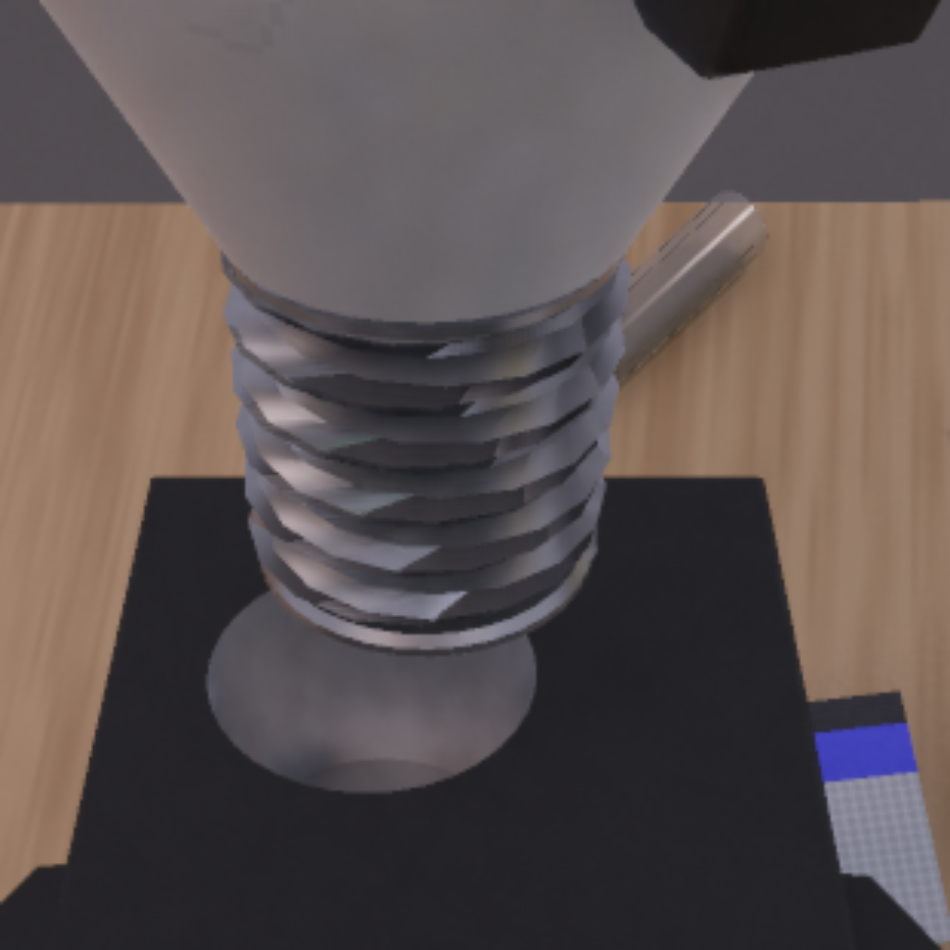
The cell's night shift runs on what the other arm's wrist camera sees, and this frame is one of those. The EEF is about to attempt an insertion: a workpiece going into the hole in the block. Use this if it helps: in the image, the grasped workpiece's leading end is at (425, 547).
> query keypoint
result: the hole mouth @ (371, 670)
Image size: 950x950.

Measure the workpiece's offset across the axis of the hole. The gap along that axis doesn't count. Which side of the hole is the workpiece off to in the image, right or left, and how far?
Right, 3.0 mm
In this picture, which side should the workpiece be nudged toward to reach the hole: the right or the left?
It should be nudged toward the left.
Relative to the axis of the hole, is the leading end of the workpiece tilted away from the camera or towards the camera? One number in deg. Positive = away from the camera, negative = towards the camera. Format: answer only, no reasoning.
1
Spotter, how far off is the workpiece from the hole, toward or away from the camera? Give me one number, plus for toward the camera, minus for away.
+3.2 mm
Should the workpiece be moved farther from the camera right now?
Yes
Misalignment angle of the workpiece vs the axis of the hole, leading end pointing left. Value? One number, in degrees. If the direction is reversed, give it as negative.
0
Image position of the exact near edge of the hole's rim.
(372, 792)
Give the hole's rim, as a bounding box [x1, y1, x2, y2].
[207, 564, 535, 791]
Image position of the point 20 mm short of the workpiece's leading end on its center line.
(424, 123)
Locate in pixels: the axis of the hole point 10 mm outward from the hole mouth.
(364, 524)
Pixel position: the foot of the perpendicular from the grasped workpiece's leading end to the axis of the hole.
(363, 508)
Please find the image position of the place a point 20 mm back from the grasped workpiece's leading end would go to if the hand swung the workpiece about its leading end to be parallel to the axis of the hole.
(422, 120)
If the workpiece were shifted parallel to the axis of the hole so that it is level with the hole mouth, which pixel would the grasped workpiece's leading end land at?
(426, 708)
